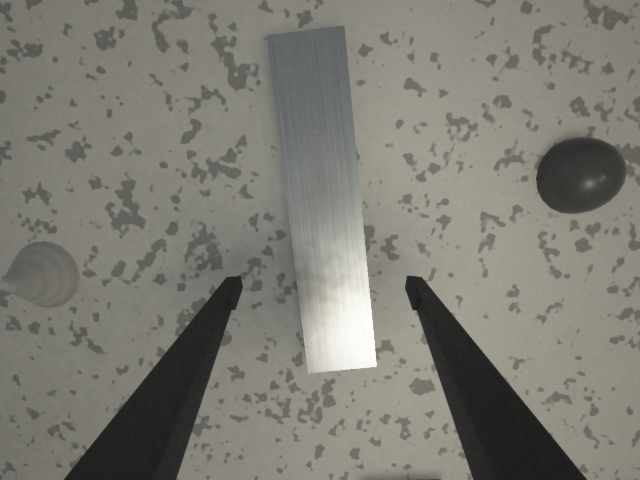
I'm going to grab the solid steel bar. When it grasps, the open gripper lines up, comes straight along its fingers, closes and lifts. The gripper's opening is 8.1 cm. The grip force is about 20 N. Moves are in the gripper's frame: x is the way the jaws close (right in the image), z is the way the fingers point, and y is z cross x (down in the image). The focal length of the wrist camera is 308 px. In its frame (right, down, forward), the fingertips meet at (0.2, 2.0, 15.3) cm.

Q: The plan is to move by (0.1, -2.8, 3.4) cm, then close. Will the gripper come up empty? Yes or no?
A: No
